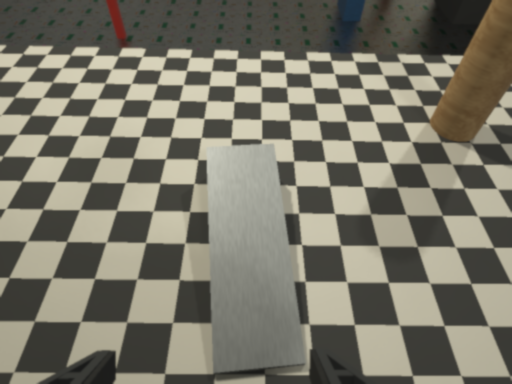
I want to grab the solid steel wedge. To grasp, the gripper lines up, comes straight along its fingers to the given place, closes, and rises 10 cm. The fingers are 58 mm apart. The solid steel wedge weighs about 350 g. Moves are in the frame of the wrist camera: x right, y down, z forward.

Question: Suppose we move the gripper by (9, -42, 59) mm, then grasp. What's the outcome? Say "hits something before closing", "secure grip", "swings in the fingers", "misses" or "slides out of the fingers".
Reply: secure grip
